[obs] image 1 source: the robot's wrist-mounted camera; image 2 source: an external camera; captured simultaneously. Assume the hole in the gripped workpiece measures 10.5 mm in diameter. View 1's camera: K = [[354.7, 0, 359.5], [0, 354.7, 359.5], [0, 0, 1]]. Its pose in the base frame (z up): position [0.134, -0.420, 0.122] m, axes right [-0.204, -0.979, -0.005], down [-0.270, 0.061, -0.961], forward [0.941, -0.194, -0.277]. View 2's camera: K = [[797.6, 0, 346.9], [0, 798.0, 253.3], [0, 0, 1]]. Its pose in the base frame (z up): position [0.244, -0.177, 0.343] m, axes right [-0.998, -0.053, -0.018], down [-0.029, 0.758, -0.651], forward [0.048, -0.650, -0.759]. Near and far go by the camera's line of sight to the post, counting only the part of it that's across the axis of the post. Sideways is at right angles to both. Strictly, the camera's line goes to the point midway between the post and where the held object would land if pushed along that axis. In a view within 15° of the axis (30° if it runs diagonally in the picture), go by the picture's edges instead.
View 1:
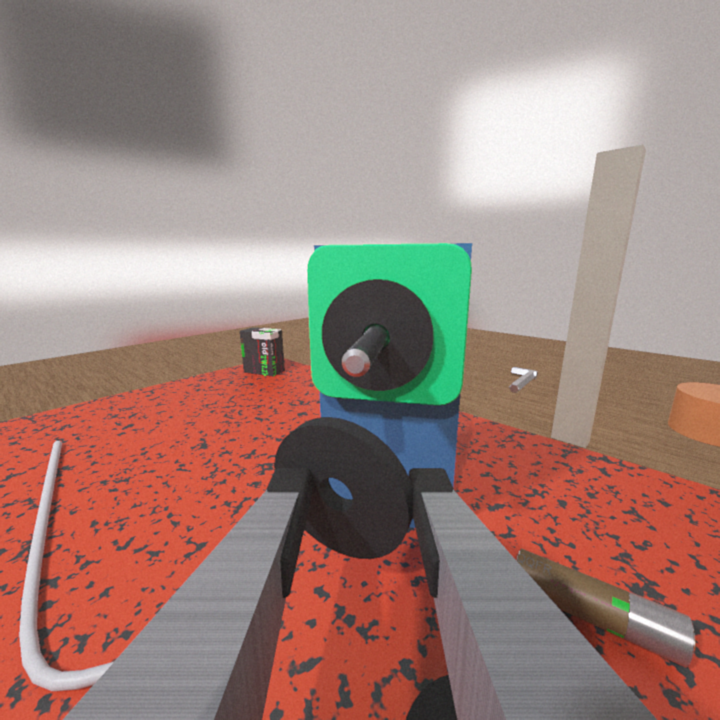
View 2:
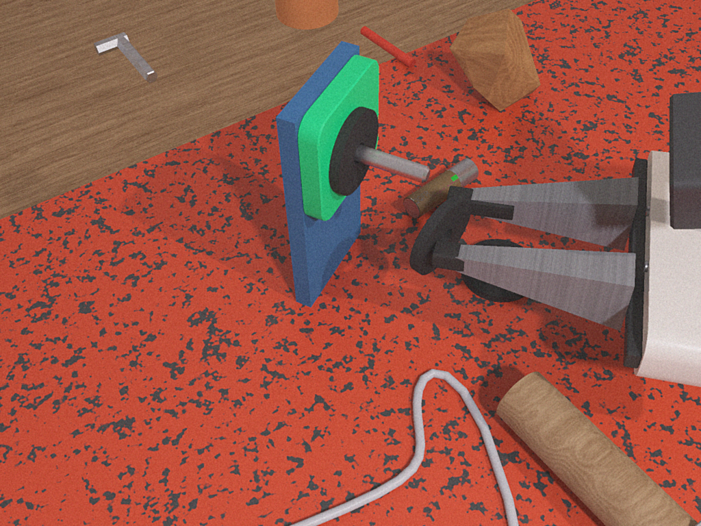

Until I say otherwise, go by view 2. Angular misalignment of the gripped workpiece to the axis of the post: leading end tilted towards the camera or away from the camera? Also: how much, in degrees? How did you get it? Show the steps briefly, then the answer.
If it were straight, the gripped workpiece would be seen about 78° from end-on
It's seen about 71° from end-on
Its rear end leans 78 - 71 = 7° towards the camera, so its leading end points away from the camera
Final answer: 7° away
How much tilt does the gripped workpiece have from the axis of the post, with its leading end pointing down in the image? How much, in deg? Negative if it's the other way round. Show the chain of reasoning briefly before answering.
Leading end at (436, 232)
10 mm back along its center line: (453, 243)
If it were straight, that would be at (456, 239)
The difference has a component of 4.8 px down in the image
At about 2.13 px/mm, that's 4.8 / 2.13 = 2.3 mm
Its rear end leans asin(2.3 / 10) = 13° that way, so its leading end points up in the image
Final answer: -13
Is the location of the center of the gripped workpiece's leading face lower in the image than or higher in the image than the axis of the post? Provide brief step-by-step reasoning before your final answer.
Leading end at (436, 232), post at (428, 175)
Gap along the axis ≈ 7.1 mm
Pushed straight on, it lands at (422, 227)
Its miss has a component of 51.1 px down in the image
Scale that way ≈ 2.17 px/mm
Offset = 51.1 / 2.17 = 23.5 mm
Final answer: lower
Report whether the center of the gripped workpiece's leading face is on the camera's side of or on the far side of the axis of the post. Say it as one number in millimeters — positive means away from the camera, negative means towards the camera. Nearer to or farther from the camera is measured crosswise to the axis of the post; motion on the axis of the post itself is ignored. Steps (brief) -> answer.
View 2: leading end at (436, 232), post at (428, 175)
View 1: leading end at (344, 483), post at (354, 364)
Let g be the gap along the axis, d the offset away from view 2's camera, and s the offset downward in view 2
s ≈ 23.5 mm
In view 2 it looks 12.4 mm out along the axis: 0.97 g + 0.25 d - 0.01 s = 12.4
In view 1 it looks 18.4 mm across the axis (right is positive): 0.98 d - 0.19 s = 18.4
Solving: g = 7.0 mm, d = 23.3 mm
Final answer: +23.3
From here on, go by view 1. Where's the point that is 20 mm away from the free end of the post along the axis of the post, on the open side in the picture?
(334, 390)
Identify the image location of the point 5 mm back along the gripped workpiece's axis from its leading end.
(335, 494)
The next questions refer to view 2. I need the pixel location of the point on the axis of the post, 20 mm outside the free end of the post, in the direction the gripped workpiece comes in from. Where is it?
(470, 189)
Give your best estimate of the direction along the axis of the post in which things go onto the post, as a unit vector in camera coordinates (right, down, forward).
[-0.89, -0.33, 0.31]
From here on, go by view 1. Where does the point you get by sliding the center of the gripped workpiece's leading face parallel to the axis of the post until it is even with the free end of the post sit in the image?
(350, 469)
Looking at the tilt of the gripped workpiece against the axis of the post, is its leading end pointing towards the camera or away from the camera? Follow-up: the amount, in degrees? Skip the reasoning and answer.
10° towards
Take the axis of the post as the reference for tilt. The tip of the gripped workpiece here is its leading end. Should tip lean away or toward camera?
away
